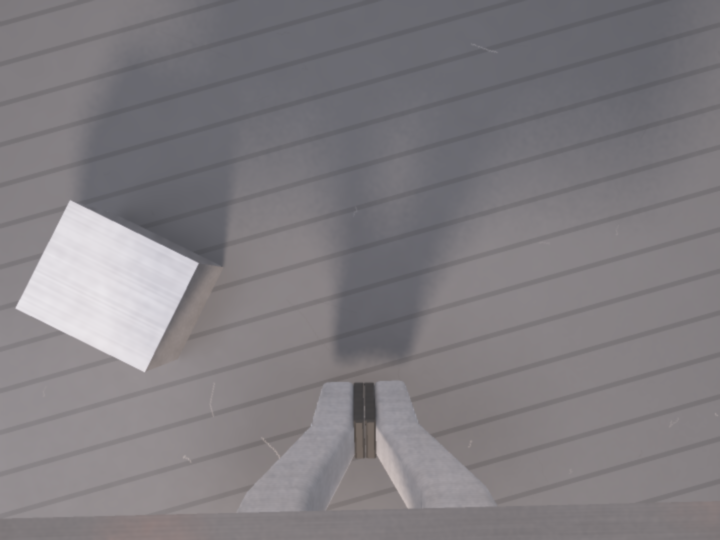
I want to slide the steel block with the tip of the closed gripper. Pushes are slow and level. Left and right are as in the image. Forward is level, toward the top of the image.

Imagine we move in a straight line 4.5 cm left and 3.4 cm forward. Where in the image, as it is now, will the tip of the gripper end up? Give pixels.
(186, 266)

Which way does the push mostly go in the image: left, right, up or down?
left

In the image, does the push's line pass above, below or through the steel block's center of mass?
Above it

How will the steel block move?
It slides, and turns counterclockwise by about 20° (seen from above).
